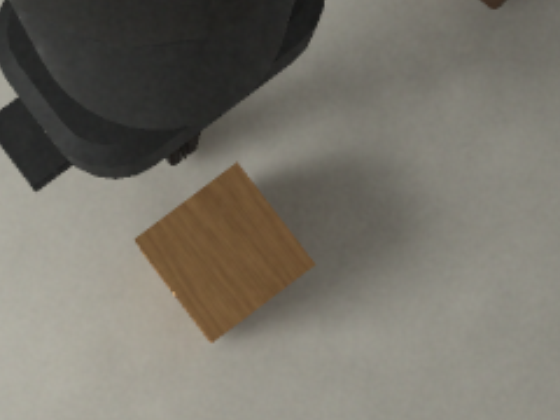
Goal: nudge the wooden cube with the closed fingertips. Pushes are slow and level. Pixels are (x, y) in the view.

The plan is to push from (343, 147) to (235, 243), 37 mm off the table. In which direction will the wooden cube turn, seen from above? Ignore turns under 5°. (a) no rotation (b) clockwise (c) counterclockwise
a
